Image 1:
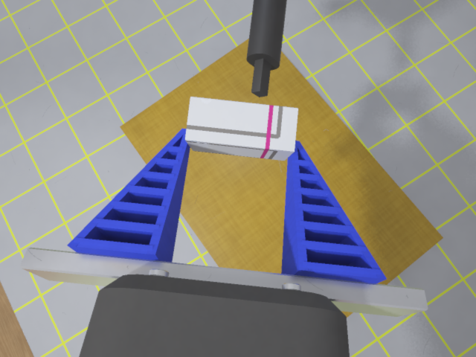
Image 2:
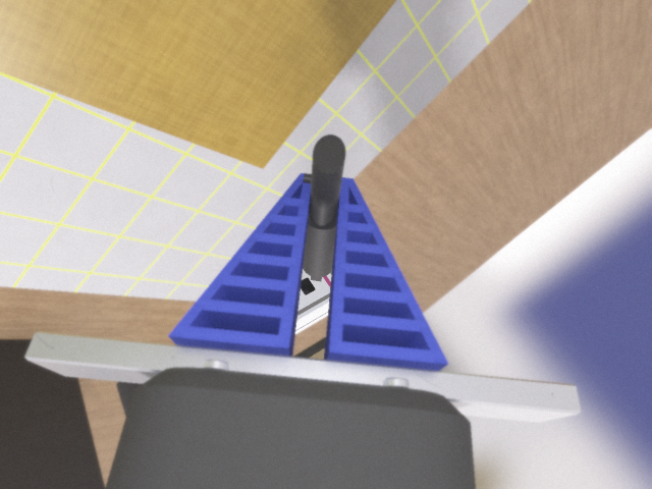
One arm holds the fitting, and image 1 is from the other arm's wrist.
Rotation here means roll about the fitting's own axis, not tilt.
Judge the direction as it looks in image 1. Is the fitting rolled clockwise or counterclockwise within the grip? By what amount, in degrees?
Counterclockwise, 3°
